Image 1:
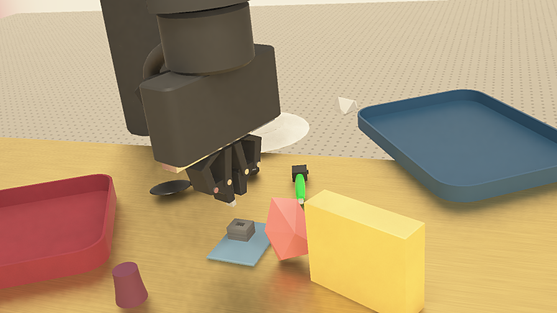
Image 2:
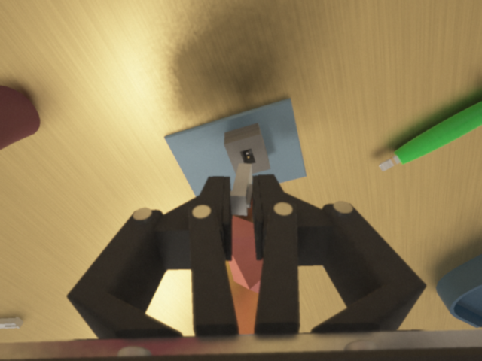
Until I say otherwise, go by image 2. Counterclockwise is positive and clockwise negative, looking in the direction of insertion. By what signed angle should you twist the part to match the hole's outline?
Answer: +14°
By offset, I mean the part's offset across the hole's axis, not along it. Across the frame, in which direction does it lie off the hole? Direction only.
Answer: left
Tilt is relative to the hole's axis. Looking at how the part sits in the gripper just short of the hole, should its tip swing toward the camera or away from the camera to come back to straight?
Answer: Its tip should swing 3° away from the camera.
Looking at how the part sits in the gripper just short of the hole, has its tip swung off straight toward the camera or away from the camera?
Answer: Its tip has swung 3° toward the camera.
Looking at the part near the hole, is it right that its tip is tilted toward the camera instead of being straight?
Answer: Yes
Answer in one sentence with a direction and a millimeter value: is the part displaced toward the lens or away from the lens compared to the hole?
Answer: It is displaced 5.4 mm toward the lens.
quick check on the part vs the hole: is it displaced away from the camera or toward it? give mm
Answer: toward the camera, 5.4 mm
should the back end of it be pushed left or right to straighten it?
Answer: right
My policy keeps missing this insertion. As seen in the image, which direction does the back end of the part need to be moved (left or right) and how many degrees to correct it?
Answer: Right, 10 degrees
